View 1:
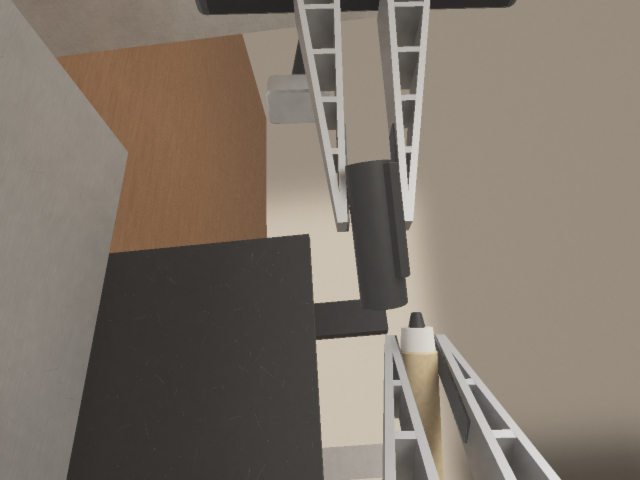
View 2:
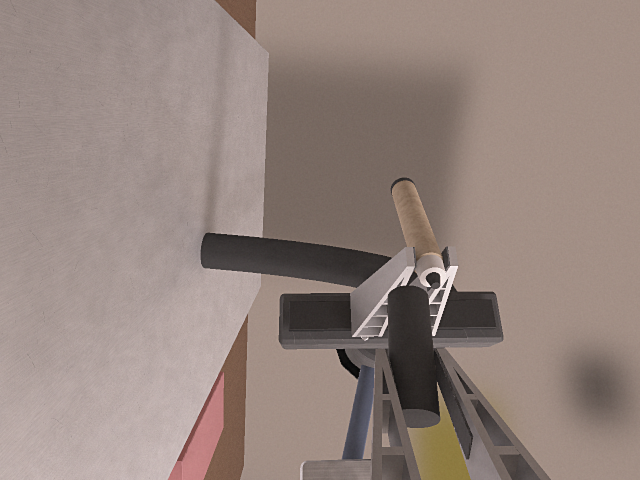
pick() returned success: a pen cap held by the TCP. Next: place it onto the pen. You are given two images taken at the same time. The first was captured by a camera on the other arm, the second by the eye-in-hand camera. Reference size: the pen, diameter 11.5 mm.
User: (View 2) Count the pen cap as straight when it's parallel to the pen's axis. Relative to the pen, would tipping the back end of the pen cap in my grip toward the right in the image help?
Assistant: Yes

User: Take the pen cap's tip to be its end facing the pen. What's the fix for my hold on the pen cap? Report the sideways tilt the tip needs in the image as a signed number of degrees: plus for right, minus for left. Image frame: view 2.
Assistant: -9°

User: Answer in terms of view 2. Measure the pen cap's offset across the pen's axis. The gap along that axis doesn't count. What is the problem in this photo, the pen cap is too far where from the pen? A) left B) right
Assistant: A

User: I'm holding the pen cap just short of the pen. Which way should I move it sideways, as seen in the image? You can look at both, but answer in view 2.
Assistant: Right.

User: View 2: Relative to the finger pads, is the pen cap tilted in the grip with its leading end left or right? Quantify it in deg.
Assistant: Right, 6°

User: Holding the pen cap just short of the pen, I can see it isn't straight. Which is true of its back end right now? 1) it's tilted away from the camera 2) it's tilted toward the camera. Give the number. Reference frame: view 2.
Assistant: 1

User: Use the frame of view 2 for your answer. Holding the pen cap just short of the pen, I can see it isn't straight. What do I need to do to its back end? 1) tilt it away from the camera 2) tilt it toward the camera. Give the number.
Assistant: 2
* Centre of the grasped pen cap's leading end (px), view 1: (384, 304)
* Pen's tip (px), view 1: (416, 312)
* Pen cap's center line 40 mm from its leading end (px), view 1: (370, 183)
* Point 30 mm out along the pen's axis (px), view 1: (412, 224)
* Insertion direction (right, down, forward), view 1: [0.02, 0.99, -0.12]
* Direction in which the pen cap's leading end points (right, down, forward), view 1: [0.12, 0.99, 0.06]
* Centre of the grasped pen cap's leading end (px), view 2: (407, 297)
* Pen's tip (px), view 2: (435, 285)
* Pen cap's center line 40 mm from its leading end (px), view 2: (413, 398)
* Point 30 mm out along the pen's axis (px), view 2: (456, 347)
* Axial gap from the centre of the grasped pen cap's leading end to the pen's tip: 2.9 mm
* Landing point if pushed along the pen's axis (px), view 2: (406, 291)
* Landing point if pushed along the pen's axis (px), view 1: (384, 313)
